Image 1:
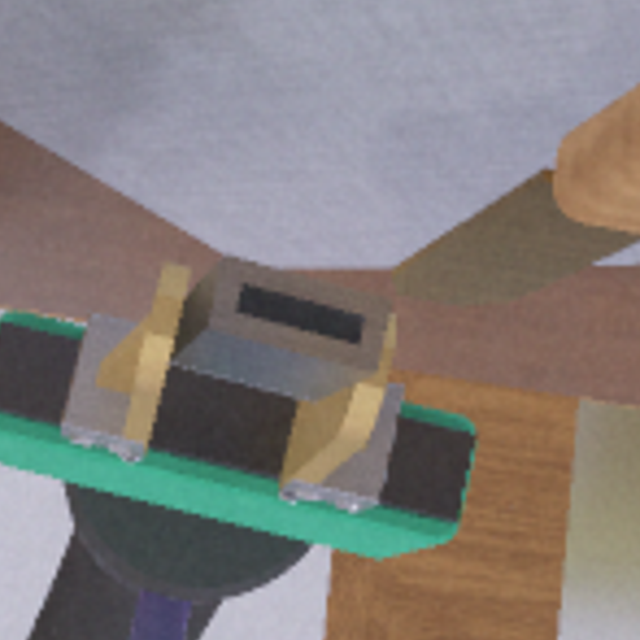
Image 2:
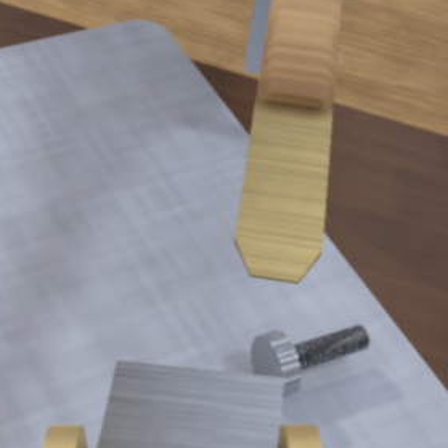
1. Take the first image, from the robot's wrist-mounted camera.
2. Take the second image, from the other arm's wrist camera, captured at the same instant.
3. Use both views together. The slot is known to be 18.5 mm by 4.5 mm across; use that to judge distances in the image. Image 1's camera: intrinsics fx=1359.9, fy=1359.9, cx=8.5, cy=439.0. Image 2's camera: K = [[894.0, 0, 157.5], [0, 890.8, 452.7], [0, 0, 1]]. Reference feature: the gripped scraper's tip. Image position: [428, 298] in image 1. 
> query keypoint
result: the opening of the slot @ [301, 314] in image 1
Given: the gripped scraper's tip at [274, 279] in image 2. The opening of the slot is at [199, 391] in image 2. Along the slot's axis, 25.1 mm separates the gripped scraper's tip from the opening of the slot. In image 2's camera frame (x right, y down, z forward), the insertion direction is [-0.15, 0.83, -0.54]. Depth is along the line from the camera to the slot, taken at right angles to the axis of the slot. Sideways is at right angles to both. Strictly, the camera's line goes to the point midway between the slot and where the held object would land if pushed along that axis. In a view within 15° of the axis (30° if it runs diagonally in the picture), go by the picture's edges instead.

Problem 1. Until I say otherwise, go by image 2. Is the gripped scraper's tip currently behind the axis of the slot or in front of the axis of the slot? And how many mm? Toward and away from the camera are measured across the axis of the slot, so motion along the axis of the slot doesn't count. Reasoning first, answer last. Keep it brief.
Image 2: tip at [274, 279], slot at [199, 391]
Image 1: tip at [428, 298], slot at [301, 314]
Let g be the gap along the axis, d the offset away from image 2's camera, and s the offset to the right in image 2
s ≈ 9.4 mm
In image 2 it looks 20.8 mm out along the axis: 0.8 g - 0.6 d + 0.03 s = 20.8
In image 1 it looks 13.9 mm out along the axis: 0.34 g + 0.69 d + 0.64 s = 13.9
Solving: g = 25.0 mm, d = -0.9 mm
Answer: 0.9 mm in front
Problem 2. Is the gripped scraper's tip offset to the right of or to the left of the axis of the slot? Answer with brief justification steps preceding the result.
Tip at [274, 279], slot at [199, 391]
Gap along the axis ≈ 25.1 mm
Pushed straight in, it lands at [260, 396]
Its miss has a component of 61.4 px to the right
Scale that way ≈ 6.5 px/mm
Offset = 61.4 / 6.5 = 9.4 mm
Answer: right
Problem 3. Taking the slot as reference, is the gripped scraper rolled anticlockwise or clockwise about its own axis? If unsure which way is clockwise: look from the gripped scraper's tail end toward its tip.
anticlockwise
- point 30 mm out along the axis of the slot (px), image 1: [370, 265]
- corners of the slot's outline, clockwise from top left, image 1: [242, 282], [366, 316], [359, 345], [235, 312]
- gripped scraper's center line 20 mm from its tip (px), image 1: [496, 260]
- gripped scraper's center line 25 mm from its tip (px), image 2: [285, 181]
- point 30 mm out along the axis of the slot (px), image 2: [221, 255]
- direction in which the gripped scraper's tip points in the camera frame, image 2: [-0.15, 0.83, -0.54]
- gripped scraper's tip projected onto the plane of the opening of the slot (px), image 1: [363, 334]
